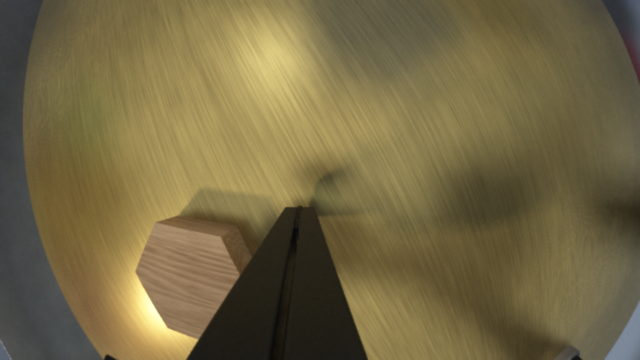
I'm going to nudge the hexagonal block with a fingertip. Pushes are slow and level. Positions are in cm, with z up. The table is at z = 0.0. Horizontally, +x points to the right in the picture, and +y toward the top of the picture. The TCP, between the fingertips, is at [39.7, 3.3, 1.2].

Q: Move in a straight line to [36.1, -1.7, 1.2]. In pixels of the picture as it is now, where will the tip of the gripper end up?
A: [238, 301]

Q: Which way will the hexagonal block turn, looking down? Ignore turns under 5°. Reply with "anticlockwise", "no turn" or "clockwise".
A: clockwise

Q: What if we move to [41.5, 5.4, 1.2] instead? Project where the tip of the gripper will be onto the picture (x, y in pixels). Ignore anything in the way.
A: [338, 174]

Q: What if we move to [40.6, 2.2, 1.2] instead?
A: [319, 240]

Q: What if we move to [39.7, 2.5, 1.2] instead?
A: [301, 233]

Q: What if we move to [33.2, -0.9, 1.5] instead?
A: [190, 285]
